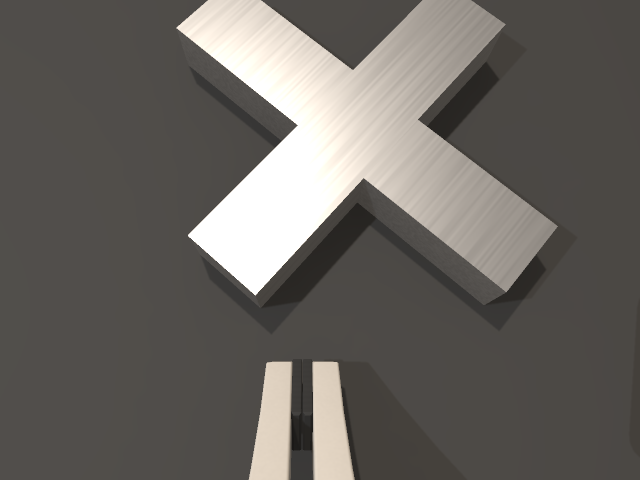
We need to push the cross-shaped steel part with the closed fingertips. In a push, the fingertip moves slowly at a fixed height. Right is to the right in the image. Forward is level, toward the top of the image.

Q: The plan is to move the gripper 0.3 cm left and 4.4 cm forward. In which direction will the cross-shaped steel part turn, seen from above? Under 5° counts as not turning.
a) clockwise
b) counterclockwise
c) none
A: a

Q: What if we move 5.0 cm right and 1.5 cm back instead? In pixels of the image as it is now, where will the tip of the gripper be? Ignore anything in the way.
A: (520, 443)
